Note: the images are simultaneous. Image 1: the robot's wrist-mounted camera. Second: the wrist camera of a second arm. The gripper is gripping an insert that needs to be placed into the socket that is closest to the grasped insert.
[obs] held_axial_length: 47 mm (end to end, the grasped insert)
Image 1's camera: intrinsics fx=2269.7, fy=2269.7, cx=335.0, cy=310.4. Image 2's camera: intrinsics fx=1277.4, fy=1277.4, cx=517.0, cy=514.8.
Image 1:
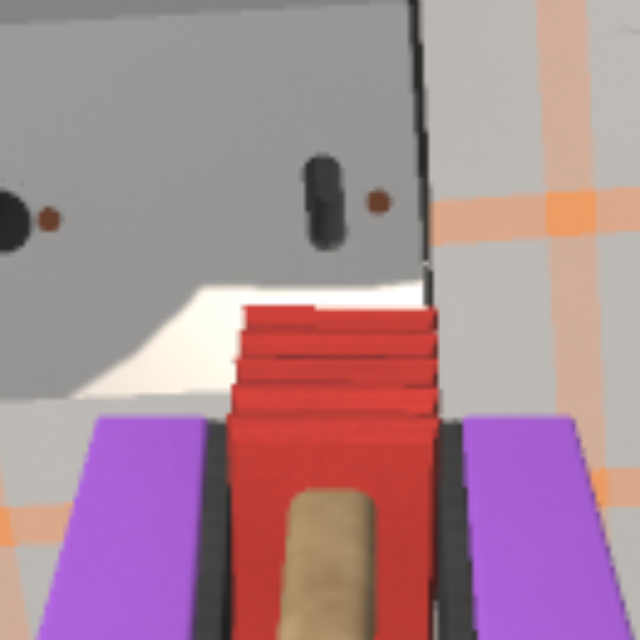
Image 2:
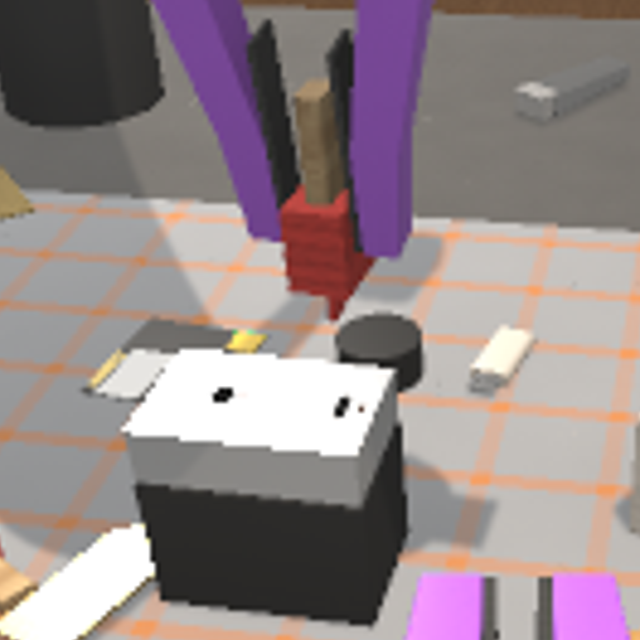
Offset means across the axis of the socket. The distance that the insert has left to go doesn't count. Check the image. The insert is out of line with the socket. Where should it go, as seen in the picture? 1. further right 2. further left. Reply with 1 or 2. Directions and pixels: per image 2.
2
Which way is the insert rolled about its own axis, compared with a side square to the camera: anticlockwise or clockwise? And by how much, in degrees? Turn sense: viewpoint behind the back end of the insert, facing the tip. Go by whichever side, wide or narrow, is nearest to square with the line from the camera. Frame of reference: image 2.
Hard to tell from this view: probably between 48° clockwise and 12° anticlockwise. A closer look or another angle would help.
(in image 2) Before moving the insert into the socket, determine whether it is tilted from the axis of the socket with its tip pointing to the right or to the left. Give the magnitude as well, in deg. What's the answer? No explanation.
0°
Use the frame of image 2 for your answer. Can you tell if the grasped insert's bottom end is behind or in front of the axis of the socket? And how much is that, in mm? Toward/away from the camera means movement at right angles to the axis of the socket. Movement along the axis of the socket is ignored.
in front, 2.4 mm
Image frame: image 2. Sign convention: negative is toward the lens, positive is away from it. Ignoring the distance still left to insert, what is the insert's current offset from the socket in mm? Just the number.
-2.4
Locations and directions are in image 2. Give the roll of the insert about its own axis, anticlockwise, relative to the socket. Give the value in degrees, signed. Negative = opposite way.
-4
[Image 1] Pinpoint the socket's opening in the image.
(325, 204)
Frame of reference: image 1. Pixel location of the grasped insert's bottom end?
(342, 360)
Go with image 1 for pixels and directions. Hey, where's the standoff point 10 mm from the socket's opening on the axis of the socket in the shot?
(321, 255)
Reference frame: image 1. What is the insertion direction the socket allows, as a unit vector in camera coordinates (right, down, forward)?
[0.03, -0.44, 0.90]
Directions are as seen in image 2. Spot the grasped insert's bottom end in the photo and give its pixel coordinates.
(337, 314)
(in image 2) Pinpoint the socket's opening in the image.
(341, 407)
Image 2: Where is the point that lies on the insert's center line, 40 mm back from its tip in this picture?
(317, 125)
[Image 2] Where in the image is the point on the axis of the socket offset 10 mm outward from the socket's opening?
(337, 368)
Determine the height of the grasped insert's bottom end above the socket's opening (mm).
24.4 mm
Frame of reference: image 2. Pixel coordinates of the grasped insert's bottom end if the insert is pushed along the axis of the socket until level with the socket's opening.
(347, 412)
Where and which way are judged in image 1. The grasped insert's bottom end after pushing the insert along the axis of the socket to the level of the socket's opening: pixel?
(349, 223)
